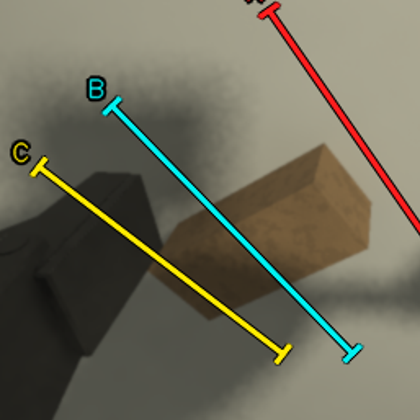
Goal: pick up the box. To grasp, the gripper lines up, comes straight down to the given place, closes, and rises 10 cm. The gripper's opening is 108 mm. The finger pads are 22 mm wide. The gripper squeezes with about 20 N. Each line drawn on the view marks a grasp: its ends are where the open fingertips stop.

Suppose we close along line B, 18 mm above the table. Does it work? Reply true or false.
true
